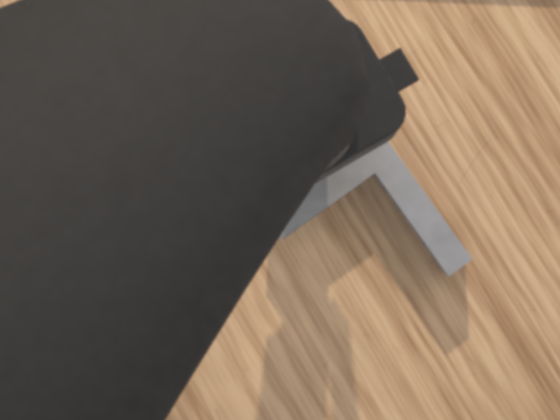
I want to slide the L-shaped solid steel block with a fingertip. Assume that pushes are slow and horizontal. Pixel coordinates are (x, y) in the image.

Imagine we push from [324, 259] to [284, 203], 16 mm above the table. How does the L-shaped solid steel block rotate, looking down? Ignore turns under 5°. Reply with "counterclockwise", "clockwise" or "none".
clockwise

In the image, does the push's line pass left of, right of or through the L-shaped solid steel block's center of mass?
Left of it

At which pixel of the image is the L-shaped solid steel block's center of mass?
[373, 200]

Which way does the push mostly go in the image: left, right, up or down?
up
